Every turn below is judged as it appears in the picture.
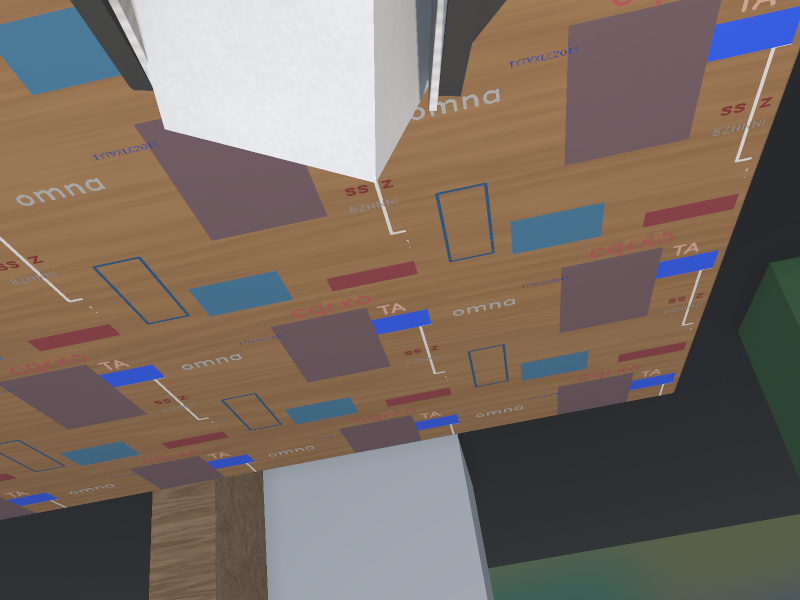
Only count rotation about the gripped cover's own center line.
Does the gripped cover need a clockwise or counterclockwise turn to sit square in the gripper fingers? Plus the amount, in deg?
Counterclockwise, 18.8°
